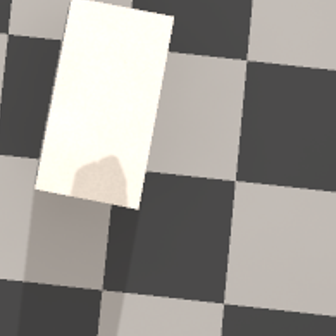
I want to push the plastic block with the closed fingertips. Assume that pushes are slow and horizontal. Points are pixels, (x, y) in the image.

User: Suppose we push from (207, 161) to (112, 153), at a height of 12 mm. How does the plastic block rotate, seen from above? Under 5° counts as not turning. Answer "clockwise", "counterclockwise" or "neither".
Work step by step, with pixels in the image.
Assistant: In the image, it goes mostly left.
The center of mass is at (100, 101).
The push's line passes below the center of mass.
Pushing left, below the center of mass, turns it clockwise.
Answer: clockwise
